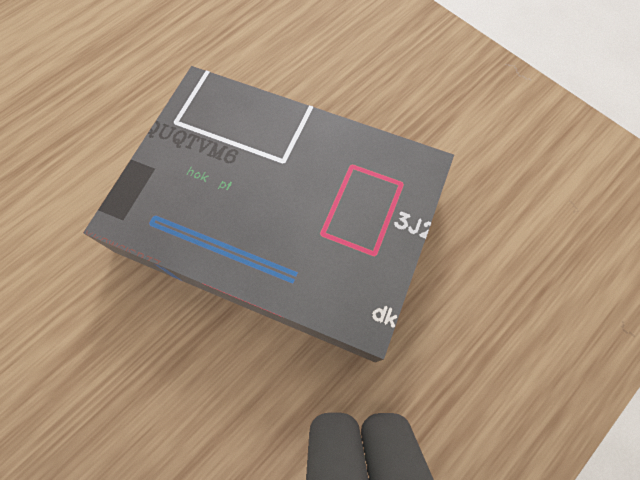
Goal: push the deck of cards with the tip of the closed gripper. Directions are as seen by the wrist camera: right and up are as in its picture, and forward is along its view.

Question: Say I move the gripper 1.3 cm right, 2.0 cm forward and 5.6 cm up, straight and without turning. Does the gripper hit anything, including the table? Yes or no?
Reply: Yes

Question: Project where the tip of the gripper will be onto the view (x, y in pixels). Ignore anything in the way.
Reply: (392, 228)
